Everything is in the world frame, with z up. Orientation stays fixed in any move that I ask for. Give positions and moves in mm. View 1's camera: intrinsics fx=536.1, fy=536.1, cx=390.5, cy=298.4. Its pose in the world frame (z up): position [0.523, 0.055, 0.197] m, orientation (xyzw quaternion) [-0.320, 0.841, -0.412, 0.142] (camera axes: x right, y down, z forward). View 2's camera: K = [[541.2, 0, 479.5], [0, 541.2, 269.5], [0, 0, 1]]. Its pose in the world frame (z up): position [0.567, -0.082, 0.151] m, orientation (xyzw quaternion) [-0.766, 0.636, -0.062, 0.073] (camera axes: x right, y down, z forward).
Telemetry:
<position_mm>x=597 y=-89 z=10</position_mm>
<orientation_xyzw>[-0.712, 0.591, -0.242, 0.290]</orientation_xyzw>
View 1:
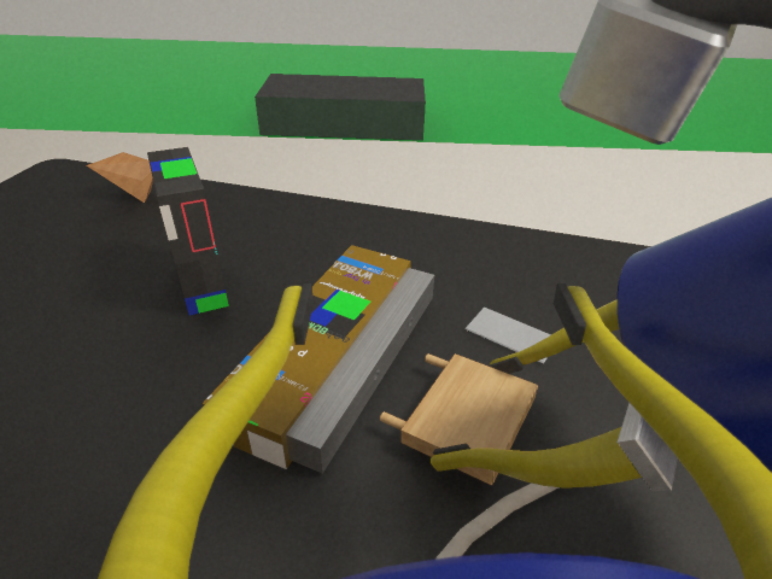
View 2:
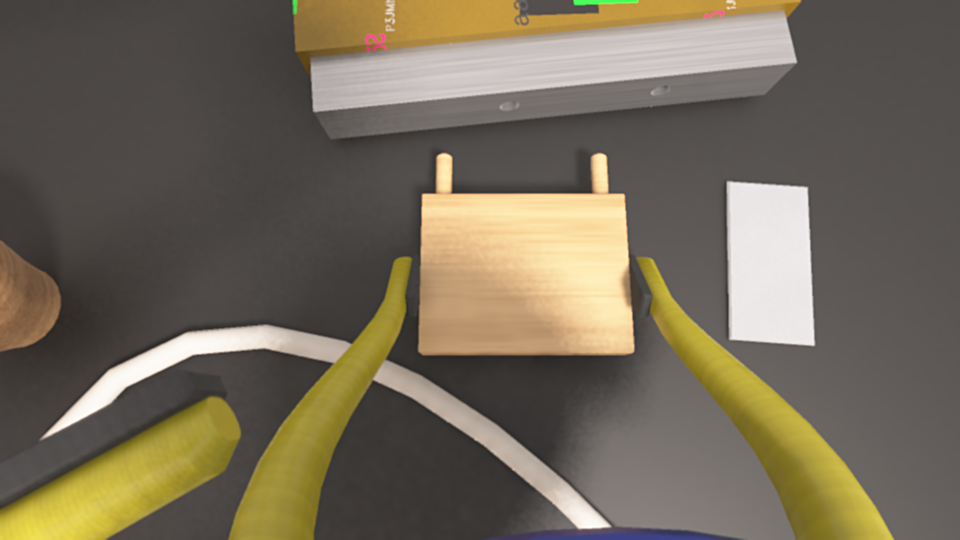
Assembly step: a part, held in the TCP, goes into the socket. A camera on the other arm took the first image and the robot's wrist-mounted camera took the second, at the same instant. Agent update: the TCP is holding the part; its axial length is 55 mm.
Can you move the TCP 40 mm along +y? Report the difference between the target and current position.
x=0 y=40 z=0
